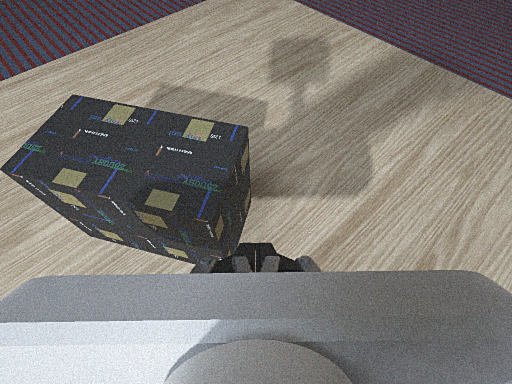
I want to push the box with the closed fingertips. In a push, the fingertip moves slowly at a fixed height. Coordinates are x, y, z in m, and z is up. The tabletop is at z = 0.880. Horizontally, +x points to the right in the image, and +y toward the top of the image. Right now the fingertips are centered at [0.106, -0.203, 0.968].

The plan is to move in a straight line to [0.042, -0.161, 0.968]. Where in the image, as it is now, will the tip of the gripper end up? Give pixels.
[149, 183]

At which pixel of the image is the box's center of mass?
[156, 190]

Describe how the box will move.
It slides, and turns clockwise by about 10° (seen from above).
